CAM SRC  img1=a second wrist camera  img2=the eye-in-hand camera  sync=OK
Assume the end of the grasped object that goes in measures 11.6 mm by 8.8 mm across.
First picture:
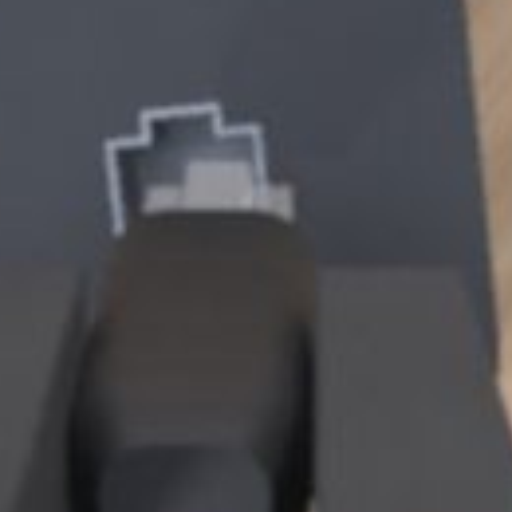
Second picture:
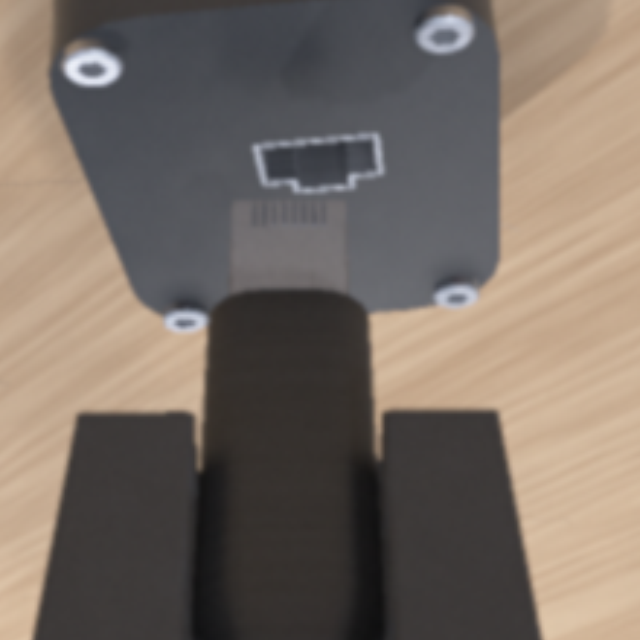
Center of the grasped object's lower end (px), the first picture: [221, 223]
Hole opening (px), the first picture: [188, 181]
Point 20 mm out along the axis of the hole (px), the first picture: [162, 191]
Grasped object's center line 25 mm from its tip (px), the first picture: [206, 337]
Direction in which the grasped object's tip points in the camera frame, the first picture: [0.00, -0.37, 0.93]
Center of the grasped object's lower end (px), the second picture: [289, 221]
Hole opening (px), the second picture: [319, 159]
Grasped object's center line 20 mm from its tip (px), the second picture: [288, 373]
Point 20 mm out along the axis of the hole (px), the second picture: [328, 328]
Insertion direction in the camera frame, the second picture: [-0.06, -0.80, 0.59]
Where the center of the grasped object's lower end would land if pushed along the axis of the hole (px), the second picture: [286, 145]
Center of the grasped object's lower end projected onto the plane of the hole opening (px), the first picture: [229, 217]
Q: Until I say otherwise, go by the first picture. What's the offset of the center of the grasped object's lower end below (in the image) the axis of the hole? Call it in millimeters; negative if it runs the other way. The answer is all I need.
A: 3.1
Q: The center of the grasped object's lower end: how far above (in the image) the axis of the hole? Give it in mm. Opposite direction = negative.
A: -3.1
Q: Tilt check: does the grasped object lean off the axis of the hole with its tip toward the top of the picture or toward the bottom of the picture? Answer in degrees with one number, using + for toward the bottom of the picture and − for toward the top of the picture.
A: -16
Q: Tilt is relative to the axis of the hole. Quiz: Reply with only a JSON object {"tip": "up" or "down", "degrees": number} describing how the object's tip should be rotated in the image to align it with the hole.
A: {"tip": "down", "degrees": 16}
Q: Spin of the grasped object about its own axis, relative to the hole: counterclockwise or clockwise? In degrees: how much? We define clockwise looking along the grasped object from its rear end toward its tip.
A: 7° clockwise
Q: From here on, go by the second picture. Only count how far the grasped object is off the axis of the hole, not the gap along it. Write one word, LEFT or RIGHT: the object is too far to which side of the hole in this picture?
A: LEFT
